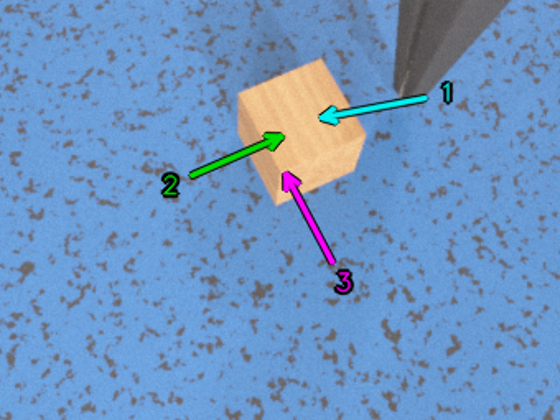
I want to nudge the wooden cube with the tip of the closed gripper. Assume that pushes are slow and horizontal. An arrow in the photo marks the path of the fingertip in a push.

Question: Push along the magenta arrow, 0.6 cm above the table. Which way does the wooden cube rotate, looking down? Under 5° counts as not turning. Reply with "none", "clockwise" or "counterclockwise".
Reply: clockwise
